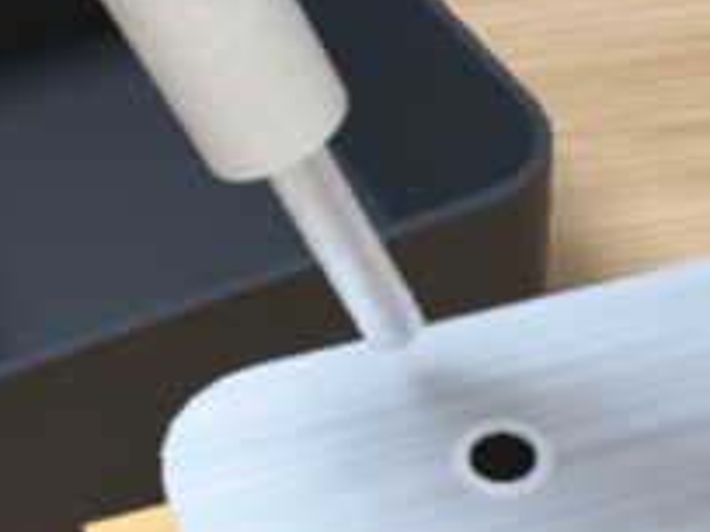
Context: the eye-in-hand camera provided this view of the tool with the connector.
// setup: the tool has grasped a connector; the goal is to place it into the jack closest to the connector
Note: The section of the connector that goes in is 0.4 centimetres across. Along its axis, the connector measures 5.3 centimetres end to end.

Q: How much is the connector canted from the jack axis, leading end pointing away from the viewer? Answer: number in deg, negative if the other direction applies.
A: -2
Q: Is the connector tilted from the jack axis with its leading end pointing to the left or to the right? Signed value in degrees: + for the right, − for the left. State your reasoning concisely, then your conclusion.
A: Leading end at (399, 334)
20 mm back along its center line: (261, 101)
If it were straight, that would be at (386, 86)
The difference has a component of 127.9 px to the left
At about 17.21 px/mm, that's 127.9 / 17.21 = 7.4 mm
Its top leans asin(7.4 / 20) = 22° that way, so its leading end points to the right
=> 22
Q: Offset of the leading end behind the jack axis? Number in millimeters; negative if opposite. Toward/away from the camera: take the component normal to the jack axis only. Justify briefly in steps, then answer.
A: Leading end at (399, 334), jack at (502, 457)
Gap along the axis ≈ 4.1 mm
Pushed straight in, it lands at (401, 376)
Its miss has a component of 82.4 px away from the viewer
Scale that way ≈ 10.85 px/mm
Offset = 82.4 / 10.85 = 7.6 mm
=> 7.6
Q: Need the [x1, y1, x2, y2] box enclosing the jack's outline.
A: [467, 431, 537, 484]
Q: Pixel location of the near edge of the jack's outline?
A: (504, 484)
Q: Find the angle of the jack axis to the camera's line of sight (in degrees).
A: 41°
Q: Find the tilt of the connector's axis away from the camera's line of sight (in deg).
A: 52°
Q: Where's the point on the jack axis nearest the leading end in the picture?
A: (503, 416)
